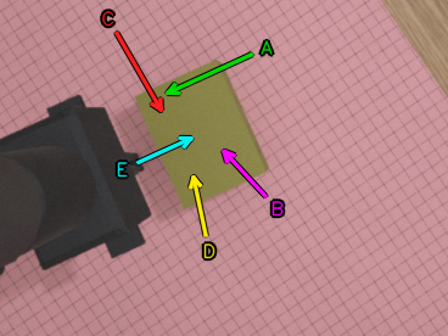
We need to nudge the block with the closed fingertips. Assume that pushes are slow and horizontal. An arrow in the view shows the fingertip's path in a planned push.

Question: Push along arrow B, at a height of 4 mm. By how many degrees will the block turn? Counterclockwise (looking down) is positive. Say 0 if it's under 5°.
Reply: 0
